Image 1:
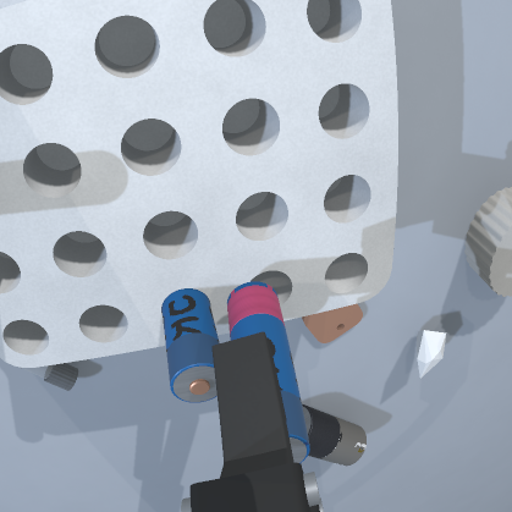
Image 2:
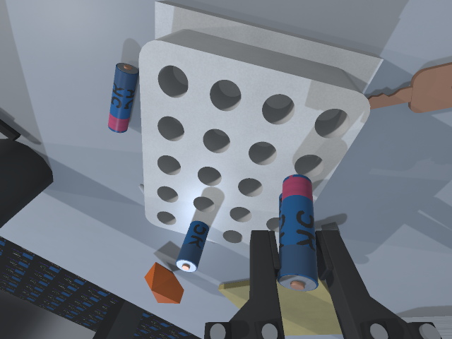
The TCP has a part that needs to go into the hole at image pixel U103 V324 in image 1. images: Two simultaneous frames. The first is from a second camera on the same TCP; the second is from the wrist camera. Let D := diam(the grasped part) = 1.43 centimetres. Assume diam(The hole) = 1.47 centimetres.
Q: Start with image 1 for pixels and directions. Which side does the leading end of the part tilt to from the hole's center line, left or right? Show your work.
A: Leading end at (252, 301)
10 mm back along its center line: (256, 325)
If it were straight, that would be at (260, 325)
The difference has a component of 4.4 px left
At about 3.79 px/mm, that's 4.4 / 3.79 = 1.2 mm
Its tail end leans asin(1.2 / 10) = 7° that way, so its leading end points right
Answer: right
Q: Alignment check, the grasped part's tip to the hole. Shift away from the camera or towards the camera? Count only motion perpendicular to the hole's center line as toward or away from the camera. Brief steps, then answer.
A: Image 1: leading end at (252, 301), hole at (103, 324)
Image 2: leading end at (297, 183), hole at (277, 225)
Let g be the gap along the axis, d the offset away from image 1's camera, and s the offset to the right in image 1
s ≈ 43.2 mm
In image 1 it looks -7.7 mm out along the axis: 0.64 g + 0.75 d - 0.18 s = -7.7
In image 2 it looks 9.4 mm across the axis (right is positive): 0.93 d + 0.37 s = 9.4
Solving: g = 8.4 mm, d = -7.1 mm
Answer: away
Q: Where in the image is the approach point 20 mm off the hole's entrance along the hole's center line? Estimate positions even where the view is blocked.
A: (101, 372)
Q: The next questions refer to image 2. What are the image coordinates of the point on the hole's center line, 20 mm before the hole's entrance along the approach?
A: (277, 251)
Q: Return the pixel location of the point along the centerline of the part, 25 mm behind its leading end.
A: (297, 225)
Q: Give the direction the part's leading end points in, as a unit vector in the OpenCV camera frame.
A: [0.21, -0.68, 0.70]
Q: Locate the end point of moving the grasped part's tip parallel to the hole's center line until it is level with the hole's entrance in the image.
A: (296, 173)
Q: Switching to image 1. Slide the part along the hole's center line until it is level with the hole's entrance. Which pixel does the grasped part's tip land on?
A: (246, 284)
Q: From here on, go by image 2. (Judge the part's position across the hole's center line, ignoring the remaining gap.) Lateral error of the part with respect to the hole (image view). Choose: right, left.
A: Right
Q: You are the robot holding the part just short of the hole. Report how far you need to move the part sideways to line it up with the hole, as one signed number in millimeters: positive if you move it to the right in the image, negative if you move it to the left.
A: -11.4 mm
